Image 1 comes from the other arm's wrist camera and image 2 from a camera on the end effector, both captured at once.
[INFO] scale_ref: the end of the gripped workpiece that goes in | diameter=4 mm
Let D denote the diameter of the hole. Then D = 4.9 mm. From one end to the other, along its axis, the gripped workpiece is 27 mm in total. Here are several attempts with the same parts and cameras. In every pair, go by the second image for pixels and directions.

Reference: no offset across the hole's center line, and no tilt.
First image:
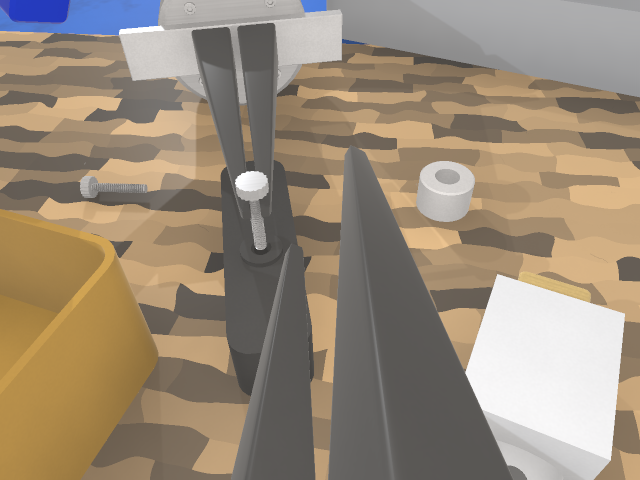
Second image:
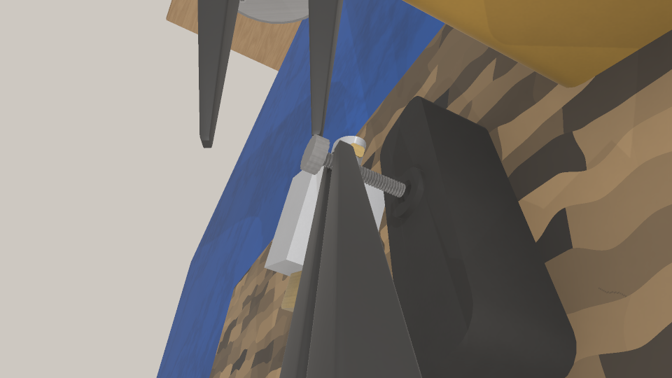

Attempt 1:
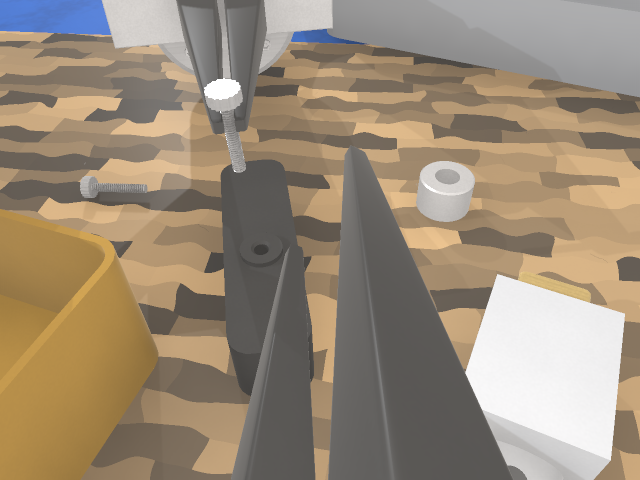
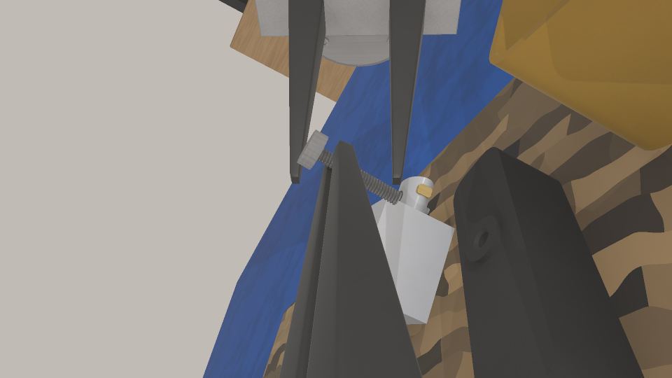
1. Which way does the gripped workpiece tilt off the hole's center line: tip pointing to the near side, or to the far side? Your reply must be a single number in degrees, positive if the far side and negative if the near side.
-1.7
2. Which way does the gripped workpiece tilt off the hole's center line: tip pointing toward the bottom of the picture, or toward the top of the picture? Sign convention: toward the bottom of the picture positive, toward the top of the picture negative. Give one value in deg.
3.6
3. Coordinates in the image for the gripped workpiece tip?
[397, 198]
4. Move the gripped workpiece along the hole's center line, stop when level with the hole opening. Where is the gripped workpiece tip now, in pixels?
[490, 244]

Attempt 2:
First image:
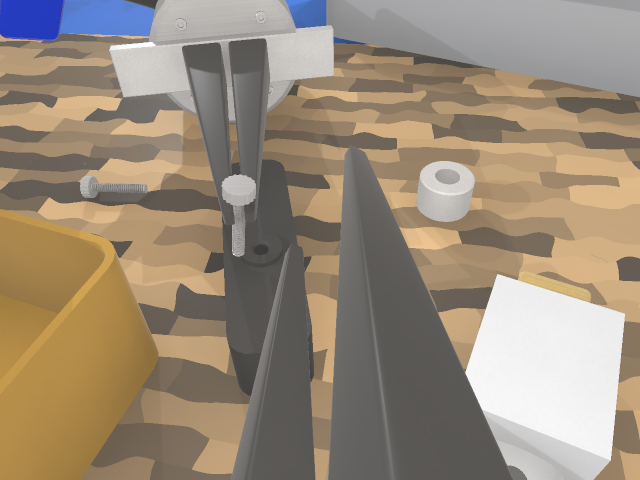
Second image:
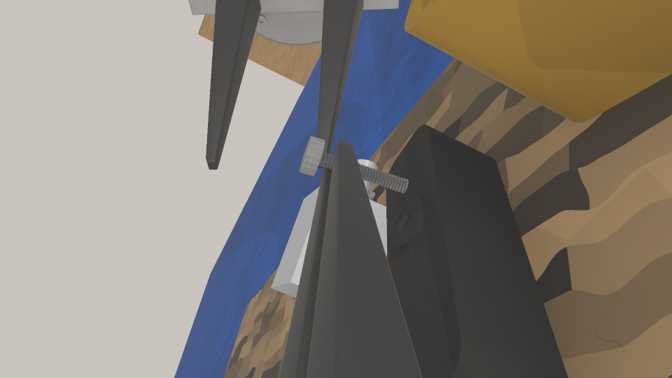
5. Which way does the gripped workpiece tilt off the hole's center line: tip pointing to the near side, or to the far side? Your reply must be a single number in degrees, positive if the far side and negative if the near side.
-4.4
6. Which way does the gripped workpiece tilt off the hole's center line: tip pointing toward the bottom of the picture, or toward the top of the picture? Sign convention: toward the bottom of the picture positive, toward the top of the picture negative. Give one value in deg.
-6.5
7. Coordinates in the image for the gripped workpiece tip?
[405, 186]
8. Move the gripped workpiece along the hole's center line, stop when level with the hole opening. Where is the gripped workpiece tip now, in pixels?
[418, 192]

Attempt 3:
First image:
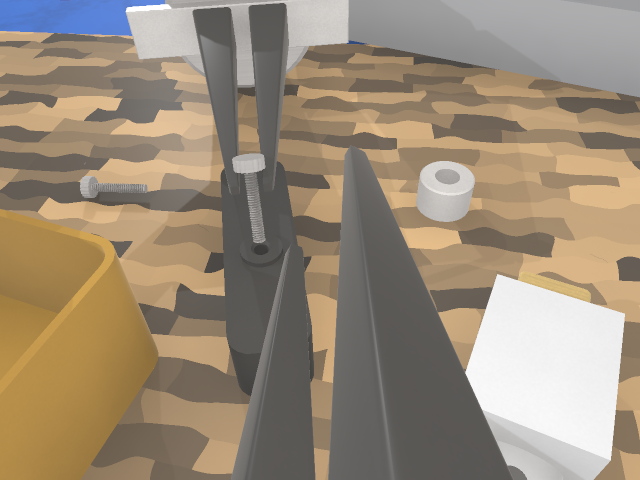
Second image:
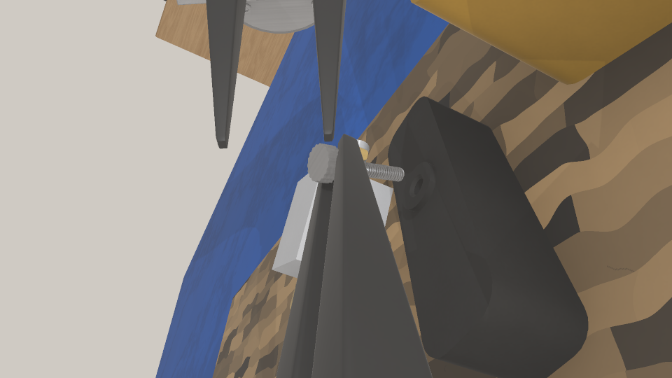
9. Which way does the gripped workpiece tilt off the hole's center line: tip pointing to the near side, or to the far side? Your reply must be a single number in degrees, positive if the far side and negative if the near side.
20.5
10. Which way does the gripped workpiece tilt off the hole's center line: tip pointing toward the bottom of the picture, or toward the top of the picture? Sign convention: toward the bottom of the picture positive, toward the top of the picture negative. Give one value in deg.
-10.8
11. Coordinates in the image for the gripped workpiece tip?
[399, 174]
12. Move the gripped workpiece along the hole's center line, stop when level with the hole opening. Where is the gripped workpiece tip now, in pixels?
[415, 181]
